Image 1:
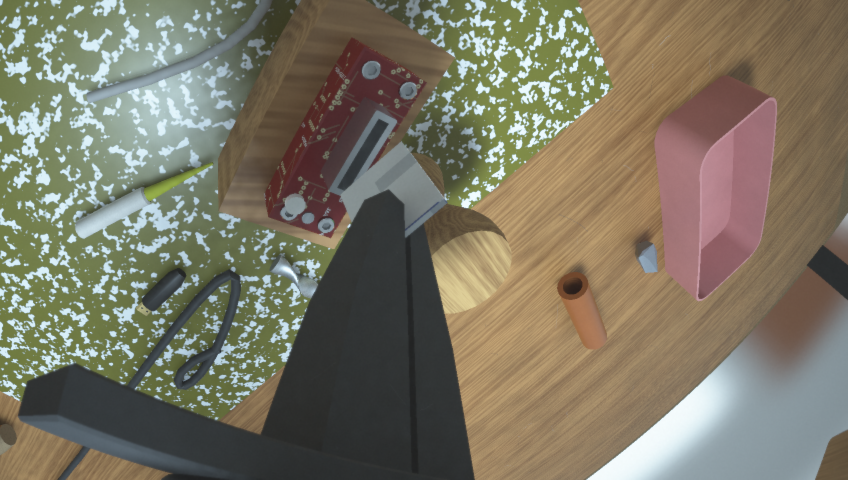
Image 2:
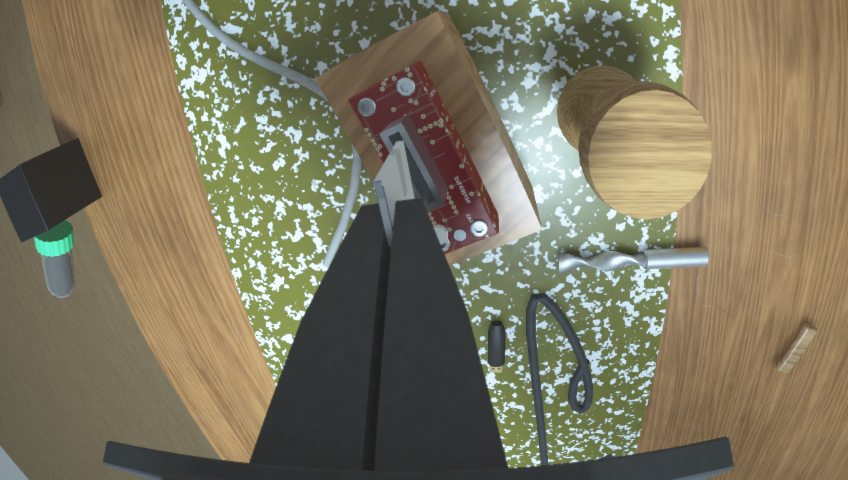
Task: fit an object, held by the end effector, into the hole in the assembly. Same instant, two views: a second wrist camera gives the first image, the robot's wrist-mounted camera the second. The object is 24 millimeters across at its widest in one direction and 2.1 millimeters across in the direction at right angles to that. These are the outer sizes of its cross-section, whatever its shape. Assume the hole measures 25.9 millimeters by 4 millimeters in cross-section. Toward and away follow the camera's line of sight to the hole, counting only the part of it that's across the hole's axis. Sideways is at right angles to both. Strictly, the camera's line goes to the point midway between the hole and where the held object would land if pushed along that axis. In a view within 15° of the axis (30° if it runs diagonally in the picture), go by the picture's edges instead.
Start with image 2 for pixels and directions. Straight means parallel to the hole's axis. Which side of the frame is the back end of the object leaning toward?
Right
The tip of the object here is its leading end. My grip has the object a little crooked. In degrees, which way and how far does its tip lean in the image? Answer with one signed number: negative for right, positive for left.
2°
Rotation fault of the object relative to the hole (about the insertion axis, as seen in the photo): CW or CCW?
CW
